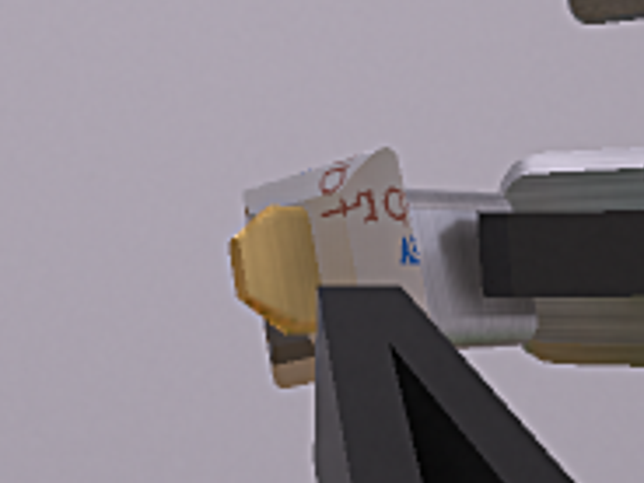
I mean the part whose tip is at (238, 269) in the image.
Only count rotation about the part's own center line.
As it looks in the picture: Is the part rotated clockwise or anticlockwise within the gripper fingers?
Anticlockwise
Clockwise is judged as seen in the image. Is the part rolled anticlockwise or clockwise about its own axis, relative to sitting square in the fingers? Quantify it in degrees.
Anticlockwise, 10.6 deg
